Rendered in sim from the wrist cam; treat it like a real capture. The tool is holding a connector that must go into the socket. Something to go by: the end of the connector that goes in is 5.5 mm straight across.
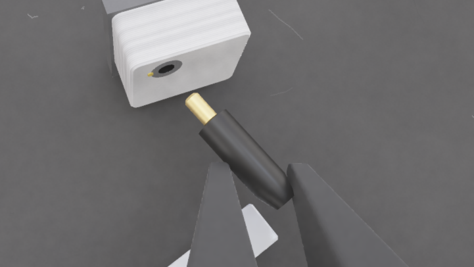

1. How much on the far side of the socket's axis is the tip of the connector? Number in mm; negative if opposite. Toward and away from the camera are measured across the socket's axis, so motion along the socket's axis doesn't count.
0.9
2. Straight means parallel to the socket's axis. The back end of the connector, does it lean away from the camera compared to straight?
Yes
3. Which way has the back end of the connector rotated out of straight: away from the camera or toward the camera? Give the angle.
Away from the camera, 7°
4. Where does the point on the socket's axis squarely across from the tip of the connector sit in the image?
(178, 100)
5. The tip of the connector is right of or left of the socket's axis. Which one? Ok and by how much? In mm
right, 3.8 mm
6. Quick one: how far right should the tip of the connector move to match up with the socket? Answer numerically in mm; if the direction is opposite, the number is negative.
-3.8
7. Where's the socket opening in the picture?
(166, 68)
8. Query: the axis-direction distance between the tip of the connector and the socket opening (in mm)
11.8 mm
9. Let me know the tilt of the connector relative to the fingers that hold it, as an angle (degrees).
53°
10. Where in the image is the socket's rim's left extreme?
(158, 72)
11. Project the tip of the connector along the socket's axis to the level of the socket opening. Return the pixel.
(177, 65)
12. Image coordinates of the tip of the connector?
(189, 97)
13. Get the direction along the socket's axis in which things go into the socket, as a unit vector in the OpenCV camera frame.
[-0.34, -0.91, 0.24]
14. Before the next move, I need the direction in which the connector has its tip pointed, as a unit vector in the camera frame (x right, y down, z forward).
[-0.66, -0.74, 0.14]
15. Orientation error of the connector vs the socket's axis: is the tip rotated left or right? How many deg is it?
left, 20°
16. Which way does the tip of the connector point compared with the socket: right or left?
Left
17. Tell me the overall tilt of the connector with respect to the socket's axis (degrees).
22°
